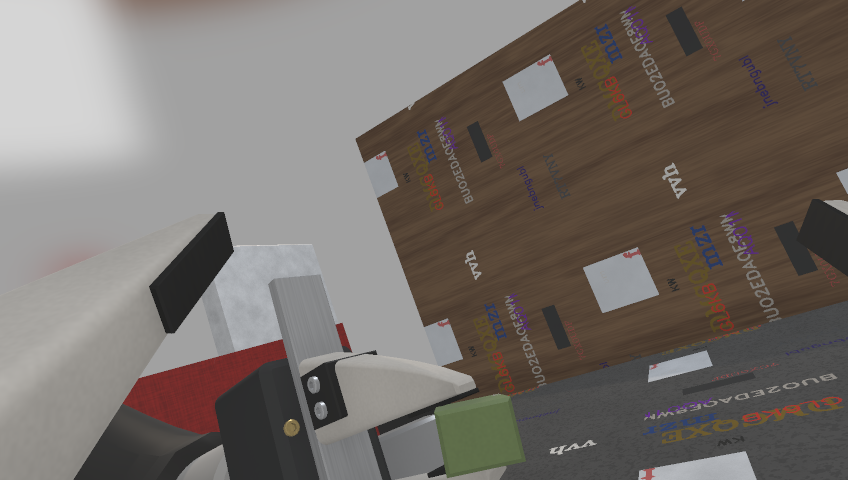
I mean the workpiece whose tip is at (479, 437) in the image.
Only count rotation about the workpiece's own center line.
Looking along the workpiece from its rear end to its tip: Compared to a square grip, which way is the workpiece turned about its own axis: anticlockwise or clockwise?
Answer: anticlockwise

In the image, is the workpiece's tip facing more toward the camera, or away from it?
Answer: toward
